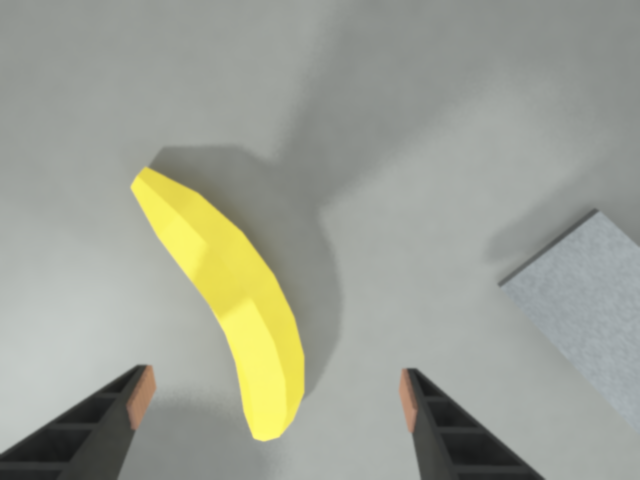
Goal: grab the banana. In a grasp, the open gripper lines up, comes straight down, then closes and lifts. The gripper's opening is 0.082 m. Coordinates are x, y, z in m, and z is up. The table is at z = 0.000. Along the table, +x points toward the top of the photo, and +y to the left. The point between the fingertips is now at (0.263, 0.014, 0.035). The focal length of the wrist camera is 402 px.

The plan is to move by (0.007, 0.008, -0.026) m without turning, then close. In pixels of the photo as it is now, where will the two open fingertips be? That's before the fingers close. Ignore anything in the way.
(154, 312) and (367, 315)

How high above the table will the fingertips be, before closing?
0.009 m

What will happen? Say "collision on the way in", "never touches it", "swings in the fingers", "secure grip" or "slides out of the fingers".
secure grip

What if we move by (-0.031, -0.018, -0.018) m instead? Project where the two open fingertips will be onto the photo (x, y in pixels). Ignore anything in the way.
(229, 401) and (430, 403)

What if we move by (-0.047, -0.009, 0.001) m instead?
(198, 470) and (412, 472)

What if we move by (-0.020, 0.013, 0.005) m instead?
(122, 432) and (361, 434)

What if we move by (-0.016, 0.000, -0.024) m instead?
(183, 362) and (385, 365)

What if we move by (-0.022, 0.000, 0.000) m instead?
(165, 423) and (394, 425)
